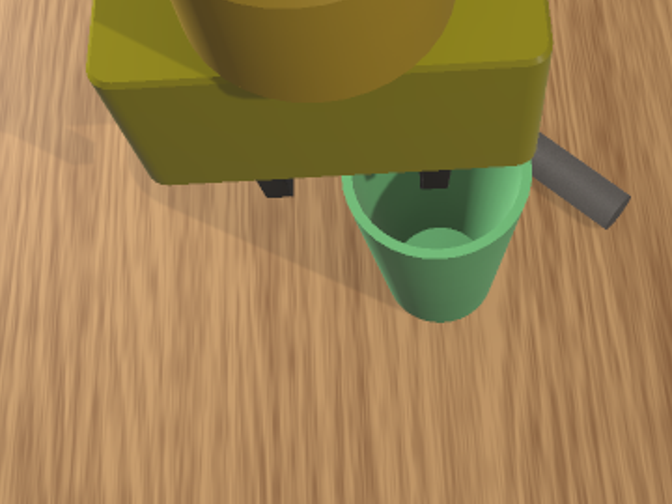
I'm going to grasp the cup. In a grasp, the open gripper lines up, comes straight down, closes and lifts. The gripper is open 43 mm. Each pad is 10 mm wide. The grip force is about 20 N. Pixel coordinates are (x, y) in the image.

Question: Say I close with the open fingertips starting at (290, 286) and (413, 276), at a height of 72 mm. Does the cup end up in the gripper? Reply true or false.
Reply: false
